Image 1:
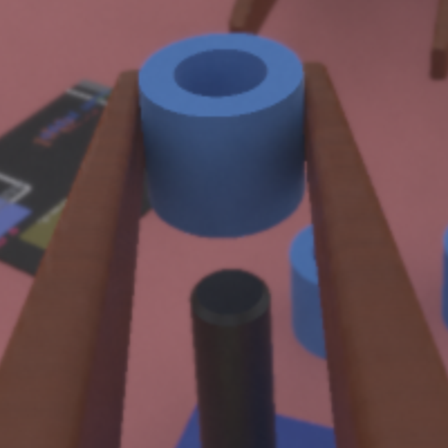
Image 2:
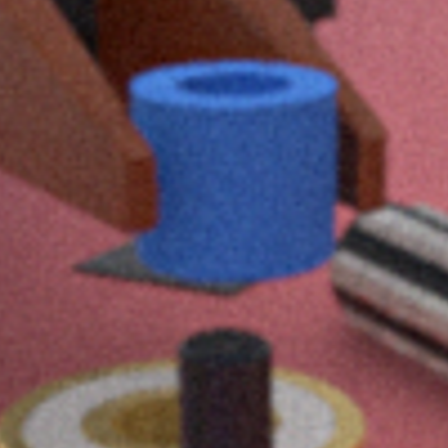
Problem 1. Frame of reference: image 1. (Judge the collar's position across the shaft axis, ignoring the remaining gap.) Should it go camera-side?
Yes.

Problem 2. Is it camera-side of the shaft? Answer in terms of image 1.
No.
